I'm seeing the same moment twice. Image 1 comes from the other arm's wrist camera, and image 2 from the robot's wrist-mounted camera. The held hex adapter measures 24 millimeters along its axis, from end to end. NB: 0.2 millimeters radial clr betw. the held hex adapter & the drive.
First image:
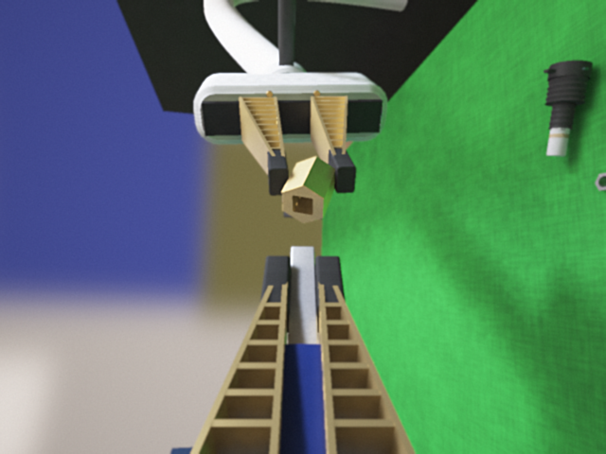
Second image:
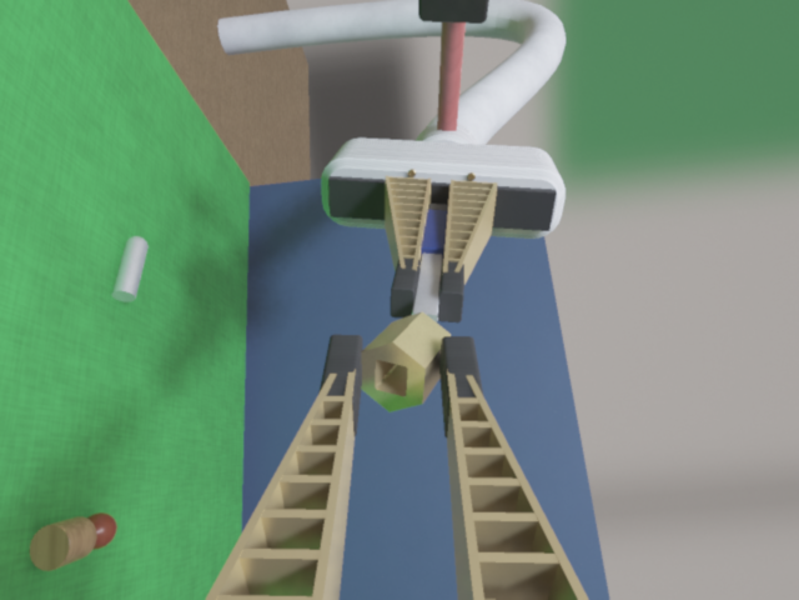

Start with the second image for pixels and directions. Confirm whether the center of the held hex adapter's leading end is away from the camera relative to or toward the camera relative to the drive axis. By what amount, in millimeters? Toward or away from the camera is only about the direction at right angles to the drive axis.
9.5 mm toward
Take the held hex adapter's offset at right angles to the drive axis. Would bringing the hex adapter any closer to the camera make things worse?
Yes
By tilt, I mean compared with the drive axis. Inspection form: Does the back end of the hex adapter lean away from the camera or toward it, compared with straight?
The back end leans 8° toward the camera.
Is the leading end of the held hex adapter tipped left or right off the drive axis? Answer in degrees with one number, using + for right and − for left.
17
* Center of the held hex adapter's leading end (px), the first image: (302, 205)
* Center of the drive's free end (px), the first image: (303, 256)
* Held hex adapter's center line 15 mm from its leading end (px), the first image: (311, 186)
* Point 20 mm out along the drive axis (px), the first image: (303, 229)
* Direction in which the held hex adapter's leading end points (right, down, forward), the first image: [-0.28, 0.65, -0.71]
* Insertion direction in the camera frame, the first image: [0.00, 0.55, -0.83]
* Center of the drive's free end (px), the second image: (424, 324)
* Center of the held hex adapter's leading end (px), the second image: (420, 343)
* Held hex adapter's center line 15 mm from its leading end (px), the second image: (403, 363)
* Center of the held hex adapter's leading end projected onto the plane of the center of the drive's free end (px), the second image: (425, 303)
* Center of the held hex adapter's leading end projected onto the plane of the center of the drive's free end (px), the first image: (302, 237)
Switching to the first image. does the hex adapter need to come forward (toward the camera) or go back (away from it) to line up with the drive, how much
back, 9.5 mm
